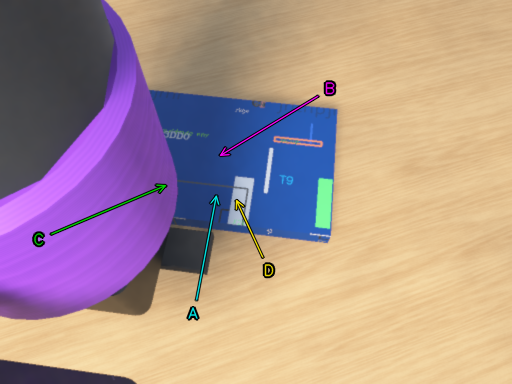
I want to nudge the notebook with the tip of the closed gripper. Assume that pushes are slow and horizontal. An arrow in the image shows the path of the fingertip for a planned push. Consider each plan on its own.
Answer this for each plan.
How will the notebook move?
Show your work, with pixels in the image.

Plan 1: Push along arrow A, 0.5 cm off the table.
Center of mass: (222, 160)
Path: (196, 299) to (216, 196)
The line of the push goes through the center of mass.
That leaves almost no lever to turn it.
Answer: It slides along with almost no turn.

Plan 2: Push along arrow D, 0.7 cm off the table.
Center of mass: (222, 160)
Path: (262, 257) to (236, 200)
Looking along the push, its line passes 0.3 cm left of the center of mass.
That leaves almost no lever to turn it.
Answer: It slides along with almost no turn.
